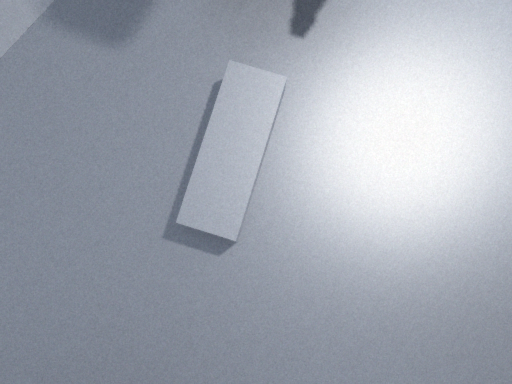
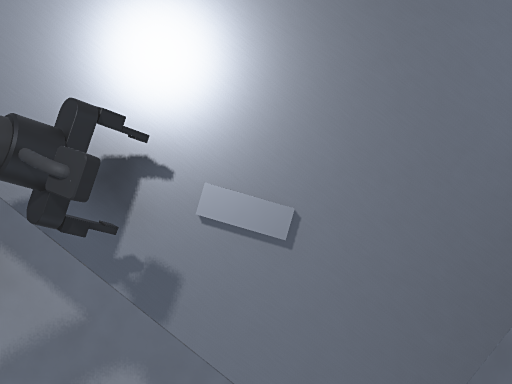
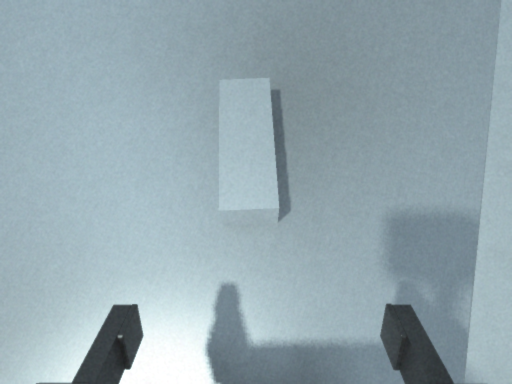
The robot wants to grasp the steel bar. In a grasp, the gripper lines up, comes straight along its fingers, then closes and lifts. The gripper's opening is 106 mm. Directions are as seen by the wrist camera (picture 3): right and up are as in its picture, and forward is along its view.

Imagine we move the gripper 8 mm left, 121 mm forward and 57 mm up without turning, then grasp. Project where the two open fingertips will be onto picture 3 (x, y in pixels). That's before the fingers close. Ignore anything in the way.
[181, 190] and [316, 190]

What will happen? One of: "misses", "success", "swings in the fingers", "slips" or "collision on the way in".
swings in the fingers

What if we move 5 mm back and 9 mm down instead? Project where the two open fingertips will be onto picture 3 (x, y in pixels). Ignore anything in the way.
[137, 345] and [386, 345]

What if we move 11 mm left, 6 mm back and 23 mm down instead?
[110, 380] and [361, 380]

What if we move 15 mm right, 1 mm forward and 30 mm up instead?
[175, 252] and [415, 251]

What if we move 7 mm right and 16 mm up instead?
[157, 283] and [398, 283]

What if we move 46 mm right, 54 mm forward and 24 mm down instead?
[247, 326] and [426, 326]

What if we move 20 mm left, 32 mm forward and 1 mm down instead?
[123, 300] and [322, 299]
